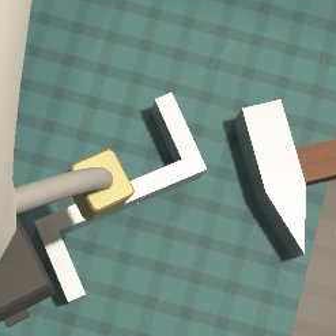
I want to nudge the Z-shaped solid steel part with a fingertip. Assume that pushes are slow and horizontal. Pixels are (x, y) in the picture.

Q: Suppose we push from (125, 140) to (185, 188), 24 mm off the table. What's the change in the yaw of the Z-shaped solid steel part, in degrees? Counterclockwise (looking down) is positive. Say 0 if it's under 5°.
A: -15

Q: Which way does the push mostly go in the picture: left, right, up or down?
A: right
